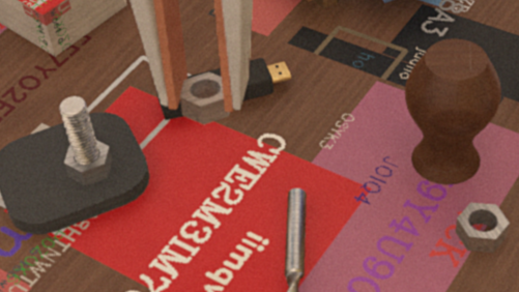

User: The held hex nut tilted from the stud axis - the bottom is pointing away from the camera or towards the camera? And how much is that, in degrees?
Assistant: Towards, 4°
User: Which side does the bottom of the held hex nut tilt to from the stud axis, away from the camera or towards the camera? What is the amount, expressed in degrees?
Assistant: Towards, 4°
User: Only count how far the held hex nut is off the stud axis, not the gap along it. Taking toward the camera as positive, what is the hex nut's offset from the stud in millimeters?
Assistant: 23.0 mm
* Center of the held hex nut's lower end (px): (207, 107)
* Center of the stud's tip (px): (72, 104)
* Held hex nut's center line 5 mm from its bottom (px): (205, 93)
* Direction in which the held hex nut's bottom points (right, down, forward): [0.08, 0.73, 0.68]
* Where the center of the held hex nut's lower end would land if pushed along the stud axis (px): (211, 131)
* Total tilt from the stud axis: 4°
